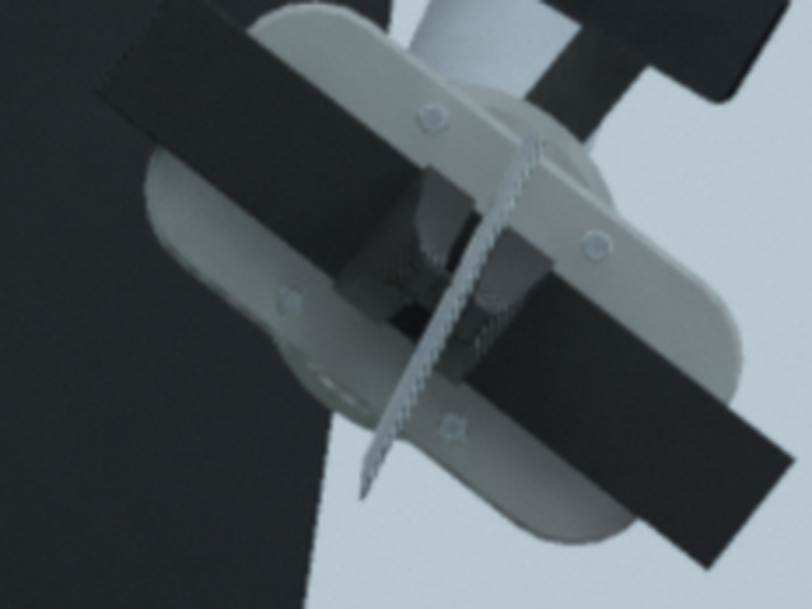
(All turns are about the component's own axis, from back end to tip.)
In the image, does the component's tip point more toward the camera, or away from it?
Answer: toward
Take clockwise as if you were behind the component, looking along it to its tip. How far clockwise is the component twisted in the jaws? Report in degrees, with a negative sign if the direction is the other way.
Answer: +11
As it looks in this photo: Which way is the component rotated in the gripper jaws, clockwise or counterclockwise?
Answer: counterclockwise
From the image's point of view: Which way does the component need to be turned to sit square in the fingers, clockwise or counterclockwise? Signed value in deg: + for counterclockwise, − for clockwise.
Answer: -11
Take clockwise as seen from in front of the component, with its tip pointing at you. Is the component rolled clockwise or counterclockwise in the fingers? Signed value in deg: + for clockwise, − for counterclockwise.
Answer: -11
